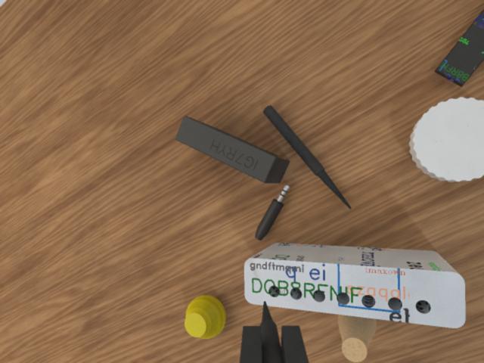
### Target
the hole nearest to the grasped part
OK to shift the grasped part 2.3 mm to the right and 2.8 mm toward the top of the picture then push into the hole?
No. Tilt the grasped part's tail end 20° to the left, pivoting on its leading end. Then make that move, and guide it straight in.
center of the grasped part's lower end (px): (264, 302)
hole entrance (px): (274, 291)
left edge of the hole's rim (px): (268, 290)
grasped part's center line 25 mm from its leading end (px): (267, 321)
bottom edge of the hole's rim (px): (274, 297)
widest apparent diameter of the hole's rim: 12 px
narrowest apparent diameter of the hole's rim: 11 px
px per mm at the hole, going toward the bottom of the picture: 1.8
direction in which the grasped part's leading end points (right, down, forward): [0.02, 0.00, 1.00]
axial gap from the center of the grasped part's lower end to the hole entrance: 11.1 mm
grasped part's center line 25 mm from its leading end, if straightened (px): (249, 319)
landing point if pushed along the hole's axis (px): (270, 295)
